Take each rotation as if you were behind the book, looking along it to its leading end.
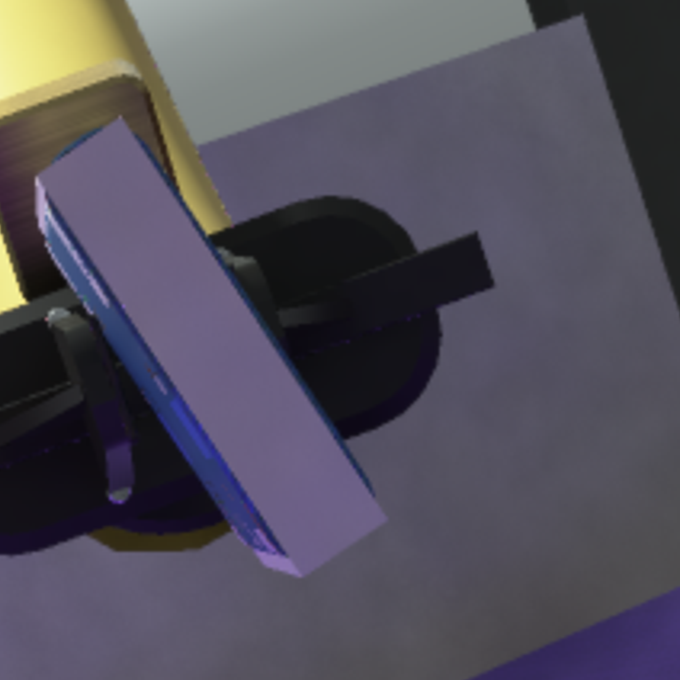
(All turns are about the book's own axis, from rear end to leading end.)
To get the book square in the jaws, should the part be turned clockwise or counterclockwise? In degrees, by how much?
counterclockwise, 14 degrees

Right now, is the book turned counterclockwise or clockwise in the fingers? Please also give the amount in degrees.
clockwise, 14 degrees
